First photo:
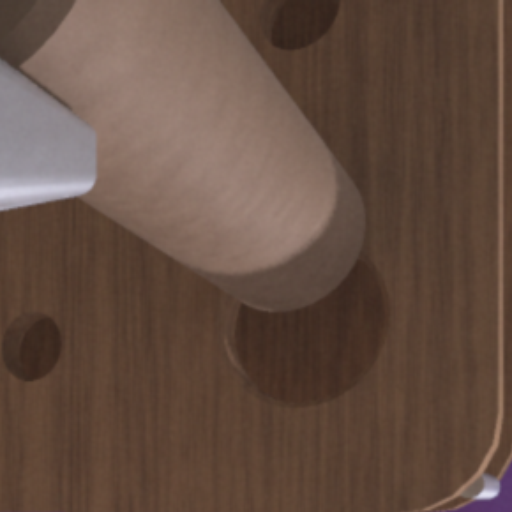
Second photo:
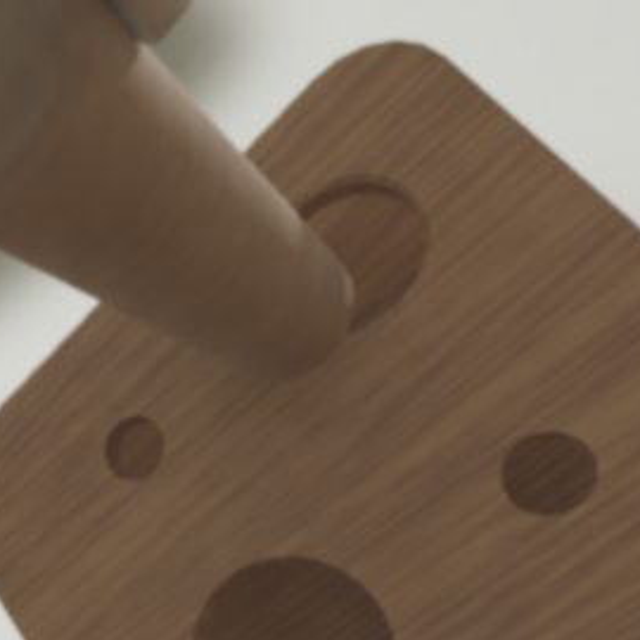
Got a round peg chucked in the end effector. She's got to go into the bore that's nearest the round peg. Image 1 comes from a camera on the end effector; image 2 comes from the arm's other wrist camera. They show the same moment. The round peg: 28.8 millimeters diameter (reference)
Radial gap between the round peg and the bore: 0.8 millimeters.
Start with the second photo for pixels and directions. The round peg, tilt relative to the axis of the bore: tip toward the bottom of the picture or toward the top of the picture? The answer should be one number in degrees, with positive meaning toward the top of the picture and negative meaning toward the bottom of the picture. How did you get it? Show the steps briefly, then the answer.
Tip at [283, 314]
50 mm back along its center line: [185, 240]
If it were straight, that would be at [193, 232]
The difference has a component of 6.1 px toward the bottom of the picture
At about 6.2 px/mm, that's 6.1 / 6.2 = 1.0 mm
Its rear end leans asin(1.0 / 50) = 1° that way, so its tip points toward the top of the picture
=> +1
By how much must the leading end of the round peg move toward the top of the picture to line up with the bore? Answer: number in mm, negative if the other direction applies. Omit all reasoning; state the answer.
+10.5
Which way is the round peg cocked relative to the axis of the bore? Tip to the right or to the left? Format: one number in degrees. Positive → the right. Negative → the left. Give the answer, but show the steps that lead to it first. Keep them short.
Tip at [283, 314]
50 mm back along its center line: [185, 240]
If it were straight, that would be at [193, 232]
The difference has a component of 8.2 px to the left
At about 6.05 px/mm, that's 8.2 / 6.05 = 1.4 mm
Its rear end leans asin(1.4 / 50) = 2° that way, so its tip points to the right
=> +2
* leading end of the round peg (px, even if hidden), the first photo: [288, 237]
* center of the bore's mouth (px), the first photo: [299, 320]
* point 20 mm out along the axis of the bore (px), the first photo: [266, 302]
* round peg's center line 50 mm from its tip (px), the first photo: [188, 144]
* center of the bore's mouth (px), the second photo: [342, 256]
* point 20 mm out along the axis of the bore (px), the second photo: [317, 221]
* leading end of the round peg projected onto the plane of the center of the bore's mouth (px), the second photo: [286, 317]
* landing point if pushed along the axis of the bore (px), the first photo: [291, 239]
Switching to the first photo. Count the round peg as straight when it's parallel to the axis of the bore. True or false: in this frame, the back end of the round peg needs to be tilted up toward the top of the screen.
False
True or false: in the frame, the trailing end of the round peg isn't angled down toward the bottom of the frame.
True
